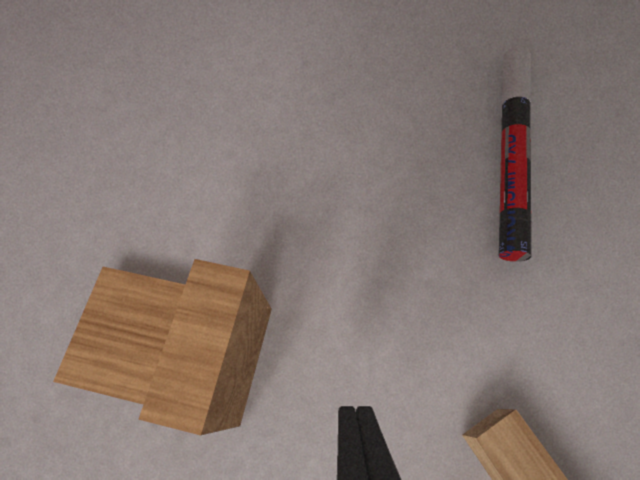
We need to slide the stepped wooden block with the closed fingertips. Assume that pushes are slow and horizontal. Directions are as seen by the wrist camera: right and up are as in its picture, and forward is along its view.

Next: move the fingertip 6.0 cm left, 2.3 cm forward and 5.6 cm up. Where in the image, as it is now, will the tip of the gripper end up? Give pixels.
(205, 265)

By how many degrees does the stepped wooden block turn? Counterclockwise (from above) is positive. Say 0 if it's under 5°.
29
